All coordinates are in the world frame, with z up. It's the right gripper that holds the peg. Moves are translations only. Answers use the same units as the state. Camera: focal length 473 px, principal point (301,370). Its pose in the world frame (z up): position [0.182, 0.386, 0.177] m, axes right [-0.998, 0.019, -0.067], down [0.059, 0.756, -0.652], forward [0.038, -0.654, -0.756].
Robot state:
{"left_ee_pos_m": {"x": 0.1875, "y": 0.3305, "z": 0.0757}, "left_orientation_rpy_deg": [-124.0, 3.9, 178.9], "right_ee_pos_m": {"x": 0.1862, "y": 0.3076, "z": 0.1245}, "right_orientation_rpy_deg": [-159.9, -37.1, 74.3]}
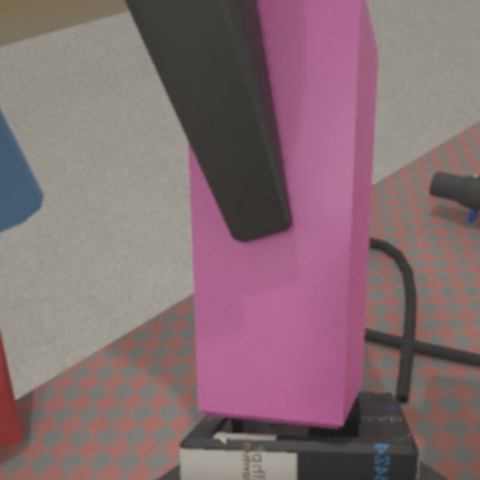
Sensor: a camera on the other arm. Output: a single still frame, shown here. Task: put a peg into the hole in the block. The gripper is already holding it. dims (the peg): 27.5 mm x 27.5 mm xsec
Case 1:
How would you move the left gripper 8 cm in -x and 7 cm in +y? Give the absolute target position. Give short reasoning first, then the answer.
Now at {"x": 0.1875, "y": 0.3305, "z": 0.0757}
Move by {"x": -0.0800, "y": 0.0700, "z": 0.0000}
x: 0.1875 - 0.0800 = 0.1075
y: 0.3305 + 0.0700 = 0.4005
z: 0.0757 + 0.0000 = 0.0757
So: {"x": 0.1075, "y": 0.4005, "z": 0.0757}
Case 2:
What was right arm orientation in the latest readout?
[-159.9, -37.1, 74.3]
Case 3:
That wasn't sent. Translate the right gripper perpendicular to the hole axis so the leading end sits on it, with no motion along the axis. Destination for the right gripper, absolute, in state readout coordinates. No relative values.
{"x": 0.1852, "y": 0.3041, "z": 0.1217}
